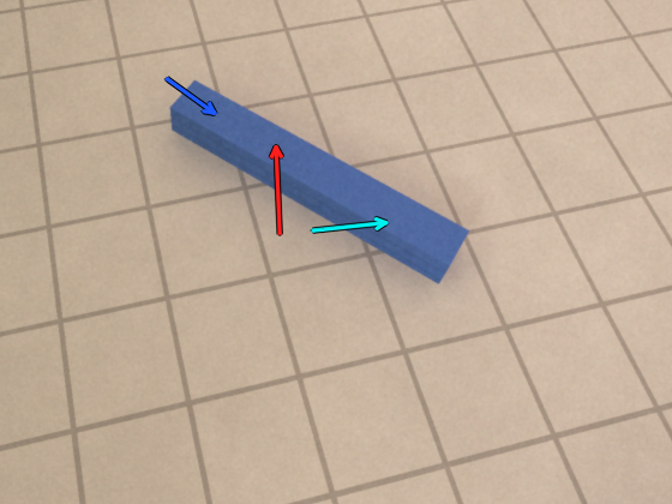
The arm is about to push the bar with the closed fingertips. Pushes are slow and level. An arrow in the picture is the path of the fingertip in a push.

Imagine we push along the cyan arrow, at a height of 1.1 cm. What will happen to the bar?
It slides, and turns counterclockwise by about 10° (seen from above).
